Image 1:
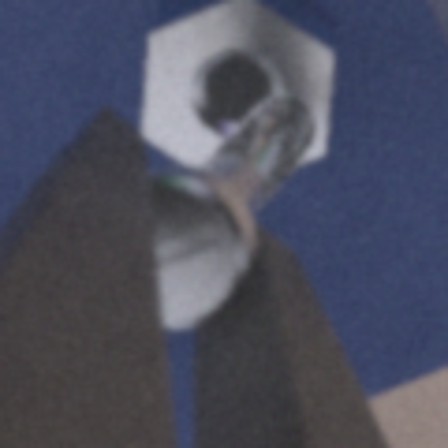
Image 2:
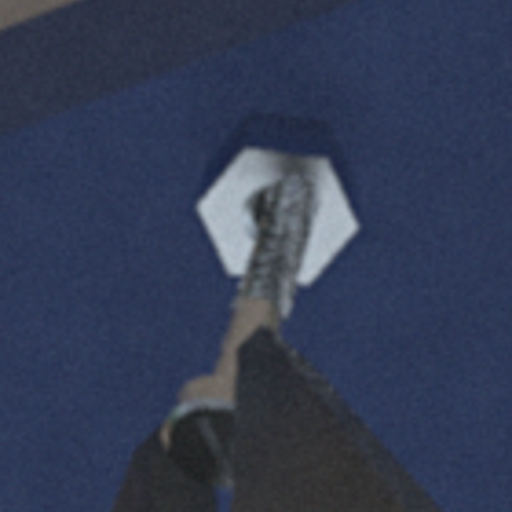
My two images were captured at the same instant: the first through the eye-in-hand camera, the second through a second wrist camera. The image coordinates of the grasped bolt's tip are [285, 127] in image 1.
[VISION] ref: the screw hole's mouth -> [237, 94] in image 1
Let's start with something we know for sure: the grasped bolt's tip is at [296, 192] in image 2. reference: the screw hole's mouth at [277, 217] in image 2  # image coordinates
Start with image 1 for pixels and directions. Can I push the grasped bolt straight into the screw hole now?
No. Swing the grasped bolt's rear end 10° to the right and 6° away from the viewer, pivoting on its tip. Move the grasped bolt 3.1 mm to the left and 1.1 mm toward the viewer. Then guide it straight in.
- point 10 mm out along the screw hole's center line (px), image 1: [227, 153]
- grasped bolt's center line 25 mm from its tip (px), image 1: [190, 229]
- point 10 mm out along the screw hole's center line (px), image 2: [271, 277]
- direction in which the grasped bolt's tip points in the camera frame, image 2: [0.22, -0.49, 0.85]
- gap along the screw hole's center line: 1.5 mm
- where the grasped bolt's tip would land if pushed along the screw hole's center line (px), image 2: [297, 184]
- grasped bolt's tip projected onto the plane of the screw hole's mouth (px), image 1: [286, 118]

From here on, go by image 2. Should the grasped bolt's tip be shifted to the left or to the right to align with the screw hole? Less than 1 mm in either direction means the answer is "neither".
left

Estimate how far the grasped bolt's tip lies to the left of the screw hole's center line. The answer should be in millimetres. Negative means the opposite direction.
-1.3

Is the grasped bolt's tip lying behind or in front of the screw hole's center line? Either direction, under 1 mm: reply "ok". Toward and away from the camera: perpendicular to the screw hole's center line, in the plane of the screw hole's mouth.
in front

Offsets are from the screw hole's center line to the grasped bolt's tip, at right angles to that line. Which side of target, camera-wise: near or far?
Near.
